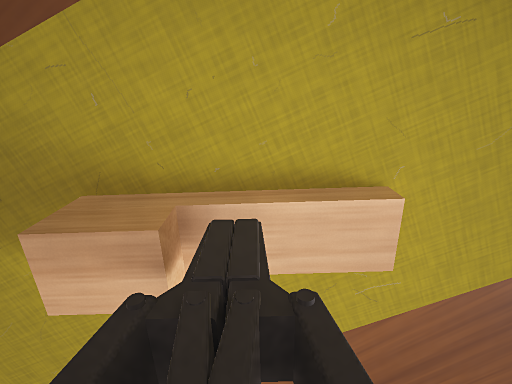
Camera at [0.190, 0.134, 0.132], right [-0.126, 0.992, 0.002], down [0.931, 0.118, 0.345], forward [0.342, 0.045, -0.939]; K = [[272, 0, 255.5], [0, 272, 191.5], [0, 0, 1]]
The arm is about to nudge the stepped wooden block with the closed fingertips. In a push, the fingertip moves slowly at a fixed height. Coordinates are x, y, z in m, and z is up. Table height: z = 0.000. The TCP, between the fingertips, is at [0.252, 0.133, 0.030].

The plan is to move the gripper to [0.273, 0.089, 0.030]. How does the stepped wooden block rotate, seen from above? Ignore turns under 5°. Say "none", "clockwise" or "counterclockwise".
none

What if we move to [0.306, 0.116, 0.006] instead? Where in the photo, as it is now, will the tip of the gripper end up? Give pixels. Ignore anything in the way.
[199, 300]
